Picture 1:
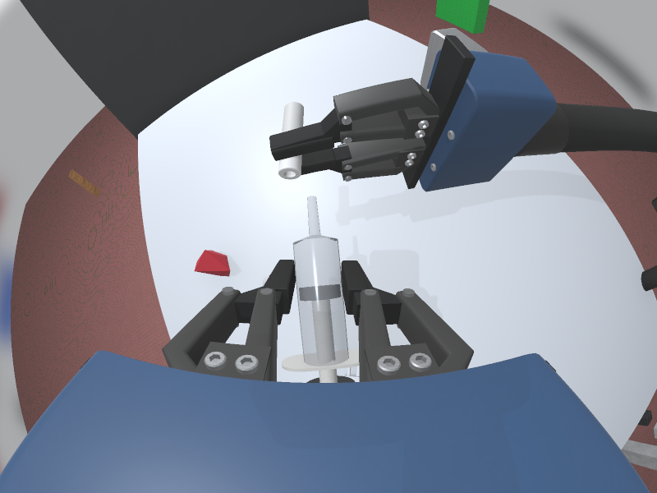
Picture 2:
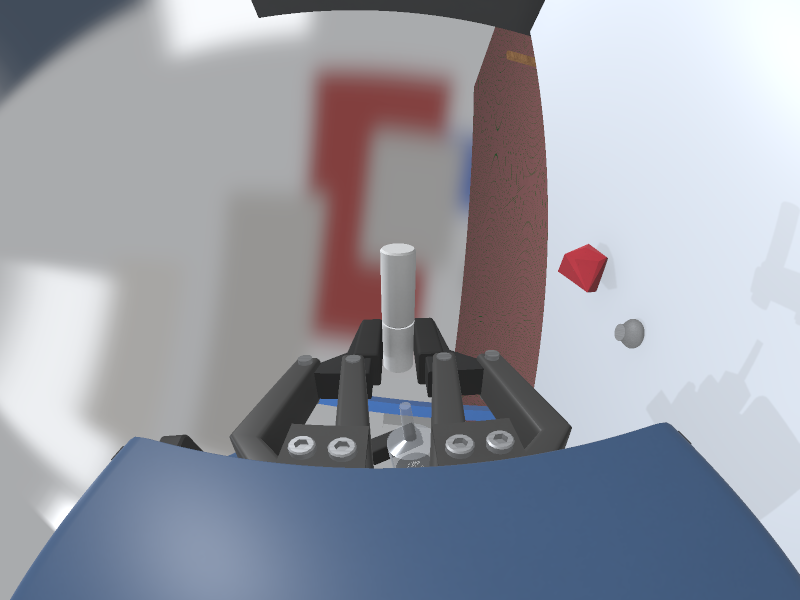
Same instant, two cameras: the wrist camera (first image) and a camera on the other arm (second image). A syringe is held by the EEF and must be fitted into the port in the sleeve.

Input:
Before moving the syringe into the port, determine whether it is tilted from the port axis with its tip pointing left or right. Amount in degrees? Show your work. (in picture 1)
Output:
Tip at (311, 197)
50 mm back along its center line: (320, 295)
If it were straight, that would be at (311, 296)
The difference has a component of 9.2 px right
At about 2.09 px/mm, that's 9.2 / 2.09 = 4.4 mm
Its rear end leans asin(4.4 / 50) = 5° that way, so its tip points left
Answer: left, 5°
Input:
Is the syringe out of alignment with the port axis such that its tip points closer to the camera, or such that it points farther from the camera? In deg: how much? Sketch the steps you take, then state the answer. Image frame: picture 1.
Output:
If it were straight, the syringe would be seen about 65° from end-on
It's seen about 72° from end-on
Its rear end leans 72 - 65 = 7° farther from the camera, so its tip points closer to the camera
Answer: closer, 7°
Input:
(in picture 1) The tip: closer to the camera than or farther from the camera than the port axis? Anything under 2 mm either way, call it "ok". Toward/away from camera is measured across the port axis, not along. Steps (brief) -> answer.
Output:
Picture 1: tip at (311, 197), port at (289, 174)
Picture 2: tip at (404, 405), port at (398, 363)
Let g be the gap along the axis, d the offset away from picture 1's camera, and s the offset to the right in picture 1
s ≈ 11.8 mm
In picture 1 it looks 11.4 mm out along the axis: 0.86 g + 0.5 d - 0.02 s = 11.4
In picture 2 it looks 2.8 mm across the axis (right is positive): 0.98 d + 0.21 s = 2.8
Solving: g = 13.3 mm, d = 0.3 mm
Answer: ok
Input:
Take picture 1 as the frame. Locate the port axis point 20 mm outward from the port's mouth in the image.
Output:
(288, 208)
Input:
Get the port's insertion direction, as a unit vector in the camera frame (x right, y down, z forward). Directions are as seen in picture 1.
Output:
[-0.02, -0.97, 0.24]
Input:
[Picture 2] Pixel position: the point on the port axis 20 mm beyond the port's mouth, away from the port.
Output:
(398, 397)
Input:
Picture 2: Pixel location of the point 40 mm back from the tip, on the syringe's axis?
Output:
(414, 461)
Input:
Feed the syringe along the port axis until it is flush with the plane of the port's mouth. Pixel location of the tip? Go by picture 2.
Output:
(405, 382)
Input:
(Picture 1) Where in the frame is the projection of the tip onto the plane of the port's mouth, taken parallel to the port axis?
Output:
(311, 175)
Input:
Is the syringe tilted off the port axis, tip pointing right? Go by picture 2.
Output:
no
